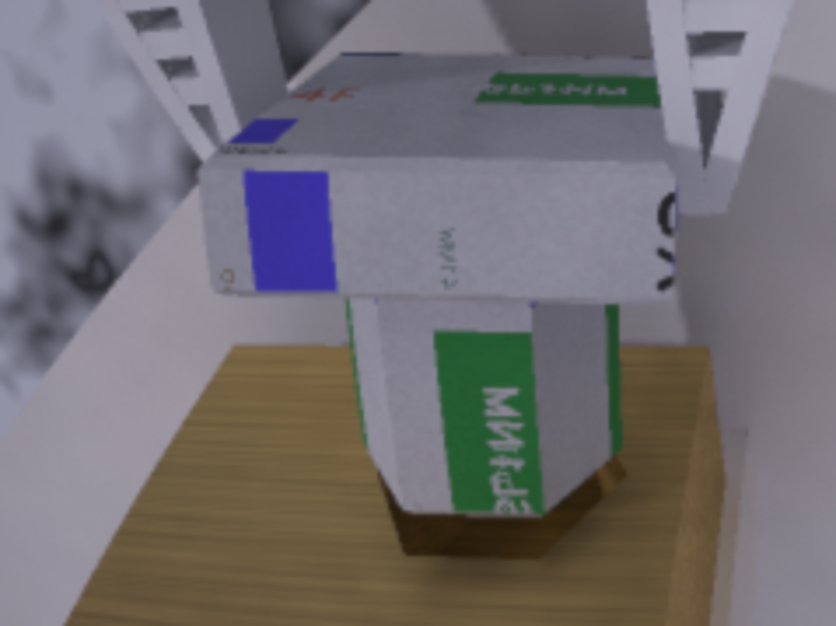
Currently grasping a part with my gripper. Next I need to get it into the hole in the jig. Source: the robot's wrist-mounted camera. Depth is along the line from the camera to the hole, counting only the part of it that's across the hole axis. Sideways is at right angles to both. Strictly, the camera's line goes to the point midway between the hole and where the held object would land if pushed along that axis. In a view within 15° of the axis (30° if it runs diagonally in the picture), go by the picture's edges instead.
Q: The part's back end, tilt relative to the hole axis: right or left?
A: Right

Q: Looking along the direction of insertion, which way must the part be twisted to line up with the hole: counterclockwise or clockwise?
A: clockwise

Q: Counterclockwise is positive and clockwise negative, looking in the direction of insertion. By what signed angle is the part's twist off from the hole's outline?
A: +7°

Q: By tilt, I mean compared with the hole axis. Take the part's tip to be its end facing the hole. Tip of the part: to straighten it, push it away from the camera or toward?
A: Away

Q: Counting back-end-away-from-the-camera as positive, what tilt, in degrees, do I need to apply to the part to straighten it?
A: -7 degrees

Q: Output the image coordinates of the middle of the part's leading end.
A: (491, 455)

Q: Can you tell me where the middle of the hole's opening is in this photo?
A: (497, 473)

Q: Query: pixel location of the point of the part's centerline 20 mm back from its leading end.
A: (478, 295)

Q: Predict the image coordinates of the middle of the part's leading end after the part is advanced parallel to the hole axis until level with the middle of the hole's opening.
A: (496, 473)

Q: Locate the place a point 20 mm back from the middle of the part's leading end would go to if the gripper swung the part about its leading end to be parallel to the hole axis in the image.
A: (455, 309)

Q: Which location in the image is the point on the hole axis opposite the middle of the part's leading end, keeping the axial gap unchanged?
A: (492, 454)
